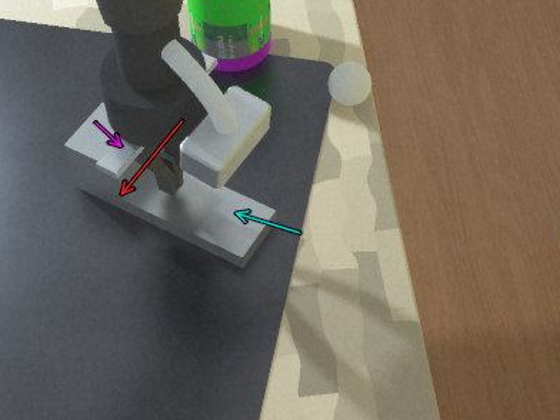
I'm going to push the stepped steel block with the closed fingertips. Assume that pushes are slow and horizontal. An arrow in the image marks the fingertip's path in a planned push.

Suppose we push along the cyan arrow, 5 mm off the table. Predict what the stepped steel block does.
It slides along with almost no turn.
